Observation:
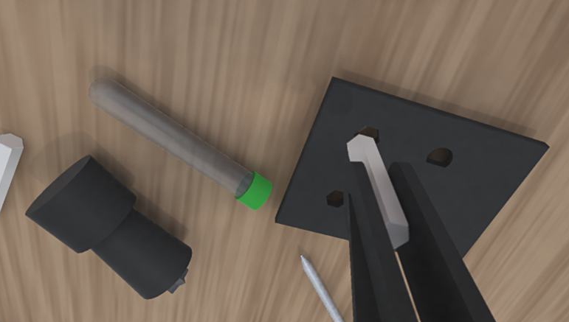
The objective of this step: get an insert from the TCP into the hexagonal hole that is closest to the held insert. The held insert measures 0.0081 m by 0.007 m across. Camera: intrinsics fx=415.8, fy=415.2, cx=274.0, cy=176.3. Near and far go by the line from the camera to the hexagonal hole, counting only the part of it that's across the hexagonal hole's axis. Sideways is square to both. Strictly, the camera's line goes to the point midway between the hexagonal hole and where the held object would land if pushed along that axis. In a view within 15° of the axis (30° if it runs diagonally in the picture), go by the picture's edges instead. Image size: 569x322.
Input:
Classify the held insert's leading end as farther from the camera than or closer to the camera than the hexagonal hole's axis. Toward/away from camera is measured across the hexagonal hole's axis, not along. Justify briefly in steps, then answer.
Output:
Tip at [360, 146], hexagonal hole at [366, 138]
Gap along the axis ≈ 16.2 mm
Pushed straight in, it lands at [351, 120]
Its miss has a component of 22.3 px closer to the camera
Scale that way ≈ 2.84 px/mm
Offset = 22.3 / 2.84 = 7.9 mm
So: closer
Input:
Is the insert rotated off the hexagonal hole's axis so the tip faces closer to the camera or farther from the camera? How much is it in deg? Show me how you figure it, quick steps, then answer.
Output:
Tip at [360, 146]
30 mm back along its center line: [385, 218]
If it were straight, that would be at [385, 217]
The difference has a component of 0.8 px farther from the camera
At about 3.62 px/mm, that's 0.8 / 3.62 = 0.2 mm
Its tail end leans asin(0.2 / 30) = 0° that way
So: 0°
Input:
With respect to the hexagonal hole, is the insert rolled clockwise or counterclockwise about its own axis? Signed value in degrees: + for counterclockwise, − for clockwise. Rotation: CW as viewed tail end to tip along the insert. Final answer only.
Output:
1
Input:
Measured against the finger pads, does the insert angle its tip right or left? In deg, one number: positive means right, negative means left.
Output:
0
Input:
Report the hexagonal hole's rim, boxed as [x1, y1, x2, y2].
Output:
[354, 126, 379, 149]
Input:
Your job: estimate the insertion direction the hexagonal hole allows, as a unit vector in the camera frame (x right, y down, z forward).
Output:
[0.00, -0.55, 0.83]
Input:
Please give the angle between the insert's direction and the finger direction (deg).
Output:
0°
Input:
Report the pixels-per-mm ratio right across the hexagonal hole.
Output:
3.3
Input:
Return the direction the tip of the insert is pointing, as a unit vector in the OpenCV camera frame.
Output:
[0.00, -0.56, 0.83]
